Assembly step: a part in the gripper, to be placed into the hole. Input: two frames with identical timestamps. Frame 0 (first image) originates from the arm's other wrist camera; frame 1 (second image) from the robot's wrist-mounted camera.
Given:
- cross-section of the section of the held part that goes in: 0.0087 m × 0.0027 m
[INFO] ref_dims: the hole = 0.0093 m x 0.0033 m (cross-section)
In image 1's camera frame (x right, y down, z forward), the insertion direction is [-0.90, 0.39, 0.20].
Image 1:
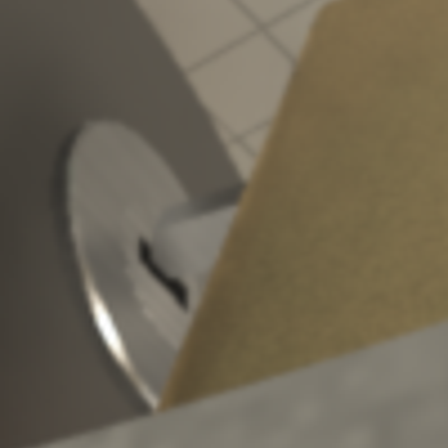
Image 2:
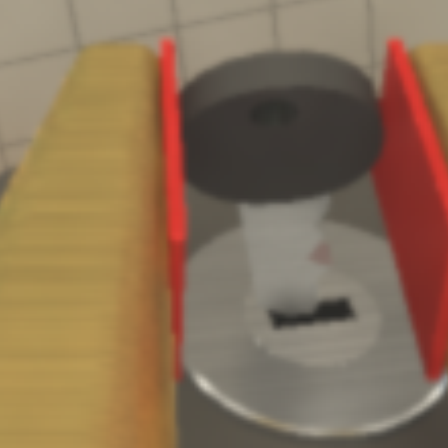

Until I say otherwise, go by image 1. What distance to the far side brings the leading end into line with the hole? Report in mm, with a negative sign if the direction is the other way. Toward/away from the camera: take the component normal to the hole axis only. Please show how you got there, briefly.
Image 1: leading end at [164, 257], hole at [163, 275]
Image 2: leading end at [298, 302], hole at [311, 313]
Let g be the gap along the axis, d the offset away from image 1's camera, and s the offset downward in image 1
s ≈ -1.5 mm
In image 1 it looks 0.7 mm out along the axis: 0.93 g + 0.38 d = 0.7
In image 2 it looks -1.4 mm across the axis (right is positive): 0.42 d + 0.91 s = -1.4
Solving: g = 0.8 mm, d = -0.1 mm
=> 0.1
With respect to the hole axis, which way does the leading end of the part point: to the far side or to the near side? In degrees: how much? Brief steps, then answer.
If it were straight, the part would be seen about 68° from end-on
It's seen about 48° from end-on
Its rear end leans 68 - 48 = 20° to the near side, so its leading end points to the far side
=> 20° to the far side
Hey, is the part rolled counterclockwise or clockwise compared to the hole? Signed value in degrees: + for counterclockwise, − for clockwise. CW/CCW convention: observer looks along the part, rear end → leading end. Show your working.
Across its leading end, its midline runs from [155, 248] to [173, 266]
Matched to the hole, that would run from [154, 250] to [173, 264]
So it's rolled about 9° clockwise
=> -9
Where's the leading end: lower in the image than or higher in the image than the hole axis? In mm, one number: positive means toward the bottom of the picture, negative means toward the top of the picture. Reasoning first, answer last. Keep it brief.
Leading end at [164, 257], hole at [163, 275]
Gap along the axis ≈ 0.8 mm
Pushed straight in, it lands at [157, 260]
Its miss has a component of 16.6 px toward the top of the picture
Scale that way ≈ 10.86 px/mm
Offset = 16.6 / 10.86 = 1.5 mm
=> -1.5
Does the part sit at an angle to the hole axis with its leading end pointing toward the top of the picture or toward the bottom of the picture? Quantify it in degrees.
3° up
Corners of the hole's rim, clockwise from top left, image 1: [137, 233], [187, 288], [188, 315], [137, 261]
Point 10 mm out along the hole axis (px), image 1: [260, 238]
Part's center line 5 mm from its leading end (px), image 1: [204, 245]
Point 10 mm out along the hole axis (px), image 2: [318, 243]
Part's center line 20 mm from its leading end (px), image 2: [286, 208]
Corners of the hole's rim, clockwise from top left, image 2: [265, 307], [347, 297], [357, 319], [273, 330]
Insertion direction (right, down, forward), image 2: [0.00, 0.87, 0.50]
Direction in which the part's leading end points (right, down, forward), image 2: [0.17, 0.65, 0.74]
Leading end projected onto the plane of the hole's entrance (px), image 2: [298, 308]
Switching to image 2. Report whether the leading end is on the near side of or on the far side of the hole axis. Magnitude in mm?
0.5 mm to the far side
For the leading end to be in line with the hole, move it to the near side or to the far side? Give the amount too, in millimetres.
0.5 mm to the near side
